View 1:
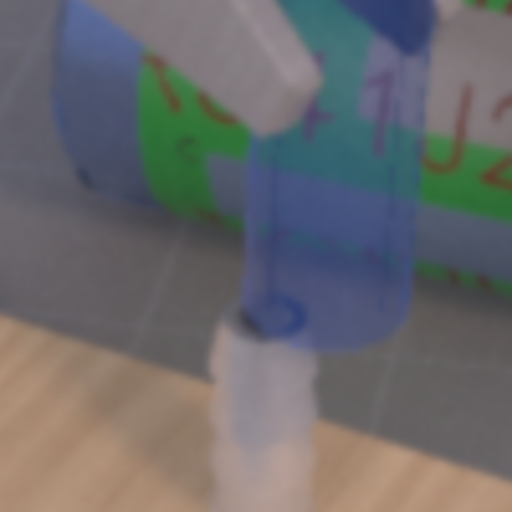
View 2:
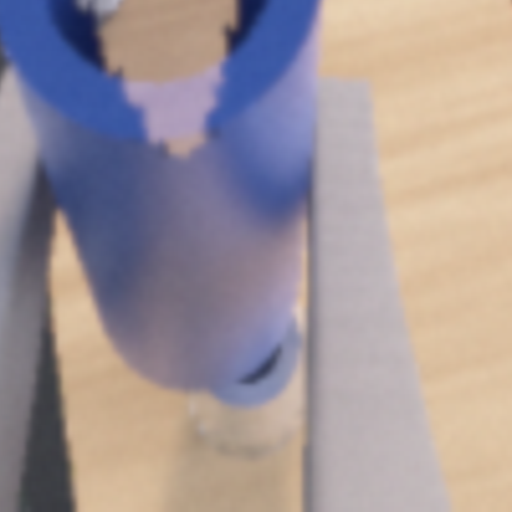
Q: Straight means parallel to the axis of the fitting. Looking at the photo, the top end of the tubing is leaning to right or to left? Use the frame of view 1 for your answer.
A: right

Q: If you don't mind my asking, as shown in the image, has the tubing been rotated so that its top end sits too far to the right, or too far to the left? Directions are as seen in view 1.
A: Its top end sits 2° too far to the right.

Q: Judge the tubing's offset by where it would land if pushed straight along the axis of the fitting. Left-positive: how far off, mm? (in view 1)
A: -4.7 mm

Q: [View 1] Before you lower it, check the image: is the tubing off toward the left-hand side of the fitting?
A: No

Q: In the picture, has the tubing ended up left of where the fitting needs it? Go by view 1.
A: No
